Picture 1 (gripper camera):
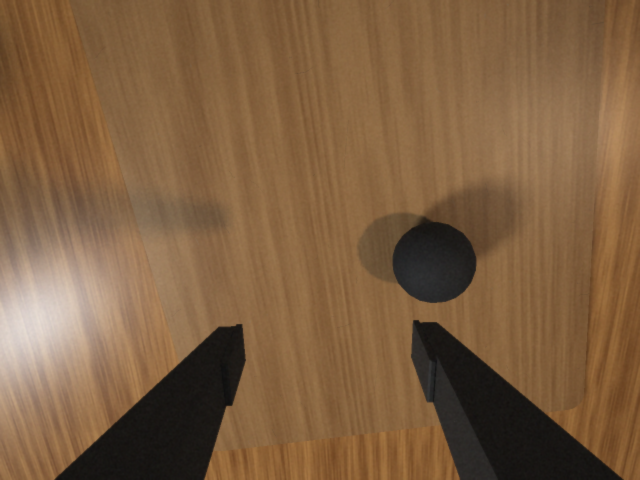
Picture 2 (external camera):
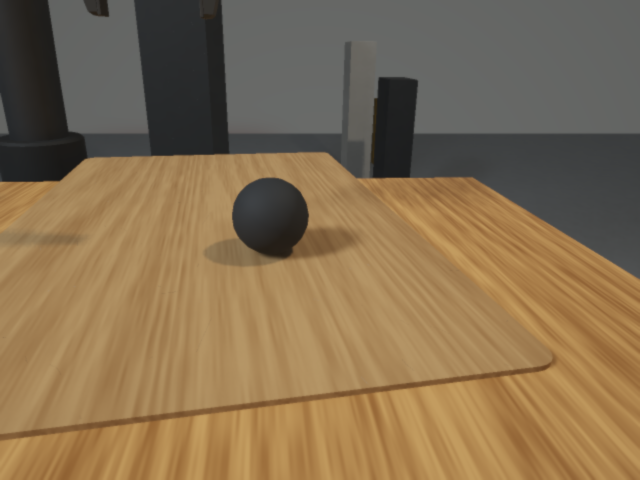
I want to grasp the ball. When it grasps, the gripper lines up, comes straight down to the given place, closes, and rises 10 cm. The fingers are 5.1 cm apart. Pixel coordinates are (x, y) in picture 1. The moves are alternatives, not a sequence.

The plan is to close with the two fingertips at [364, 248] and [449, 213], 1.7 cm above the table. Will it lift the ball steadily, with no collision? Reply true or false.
false

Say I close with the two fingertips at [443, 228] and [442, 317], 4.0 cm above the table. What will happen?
It slips out of the fingers as they lift.

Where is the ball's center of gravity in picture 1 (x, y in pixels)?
[433, 262]
